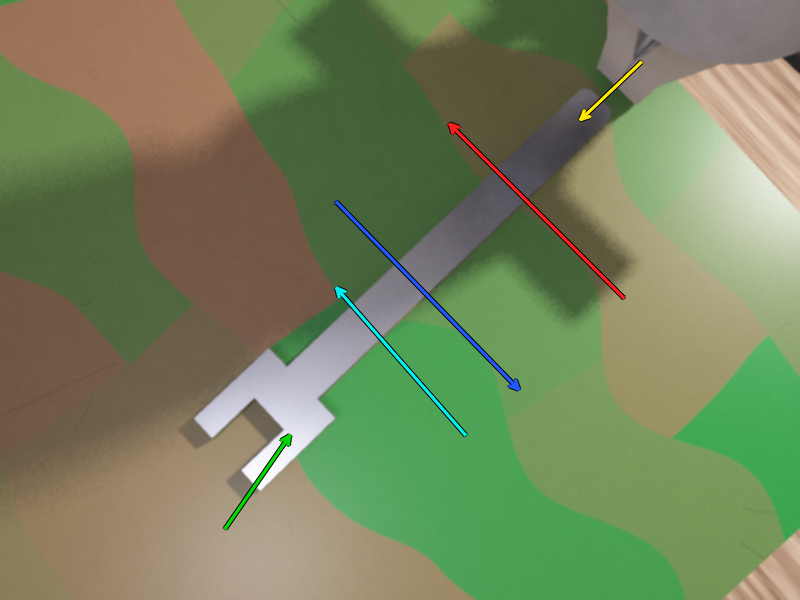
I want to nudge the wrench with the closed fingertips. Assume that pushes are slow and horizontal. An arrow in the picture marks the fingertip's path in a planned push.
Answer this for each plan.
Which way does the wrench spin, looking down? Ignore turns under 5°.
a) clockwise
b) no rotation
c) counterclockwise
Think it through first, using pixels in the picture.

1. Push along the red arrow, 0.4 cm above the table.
Center of mass: (401, 290)
Path: (623, 297) to (450, 124)
Looking along the push, its line passes 5.2 cm right of the center of mass.
Pushing on the right turns it counterclockwise.
Answer: c
